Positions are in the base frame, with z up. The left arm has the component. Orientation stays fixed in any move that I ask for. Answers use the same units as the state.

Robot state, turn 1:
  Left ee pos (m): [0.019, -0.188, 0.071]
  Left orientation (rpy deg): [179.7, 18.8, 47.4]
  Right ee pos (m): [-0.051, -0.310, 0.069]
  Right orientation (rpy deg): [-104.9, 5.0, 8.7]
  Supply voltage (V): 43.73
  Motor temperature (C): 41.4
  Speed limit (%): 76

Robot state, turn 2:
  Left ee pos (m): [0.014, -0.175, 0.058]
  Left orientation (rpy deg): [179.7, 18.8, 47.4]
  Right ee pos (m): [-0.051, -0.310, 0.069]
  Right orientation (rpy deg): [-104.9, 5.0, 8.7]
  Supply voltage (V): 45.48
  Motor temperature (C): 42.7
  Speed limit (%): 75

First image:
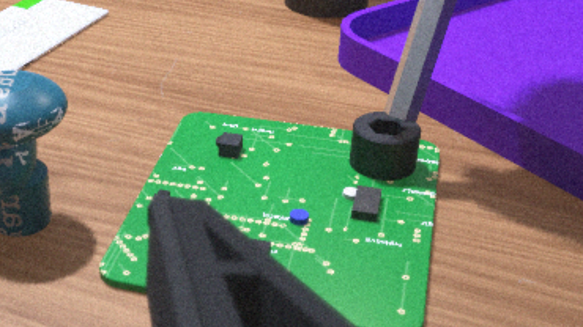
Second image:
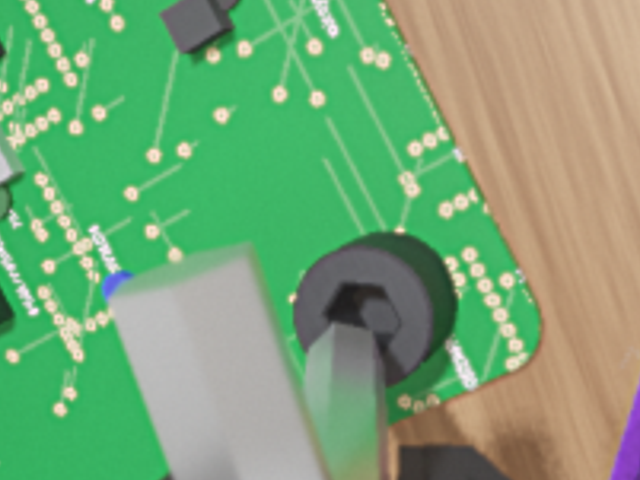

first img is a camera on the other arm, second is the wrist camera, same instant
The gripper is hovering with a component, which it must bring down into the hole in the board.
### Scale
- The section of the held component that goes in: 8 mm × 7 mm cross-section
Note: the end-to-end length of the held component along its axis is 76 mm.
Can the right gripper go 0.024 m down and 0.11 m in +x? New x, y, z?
[0.059, -0.310, 0.045]
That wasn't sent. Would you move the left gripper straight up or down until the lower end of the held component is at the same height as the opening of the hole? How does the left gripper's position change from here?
[0.000, 0.000, -0.004]
